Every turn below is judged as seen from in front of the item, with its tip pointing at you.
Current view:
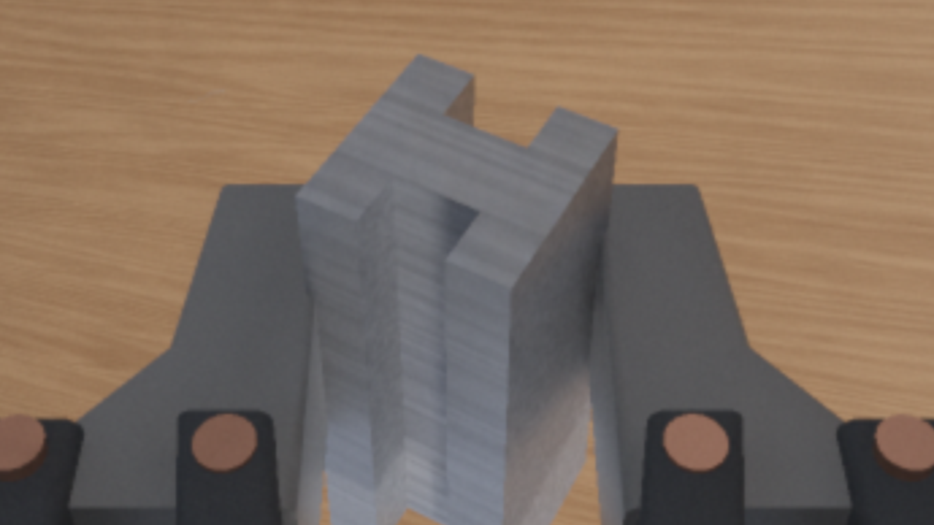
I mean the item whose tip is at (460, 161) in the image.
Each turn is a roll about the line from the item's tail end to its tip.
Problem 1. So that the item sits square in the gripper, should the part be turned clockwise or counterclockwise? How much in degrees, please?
Counterclockwise, 29.1°

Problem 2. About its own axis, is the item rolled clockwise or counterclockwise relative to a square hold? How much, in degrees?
Clockwise, 29.1°
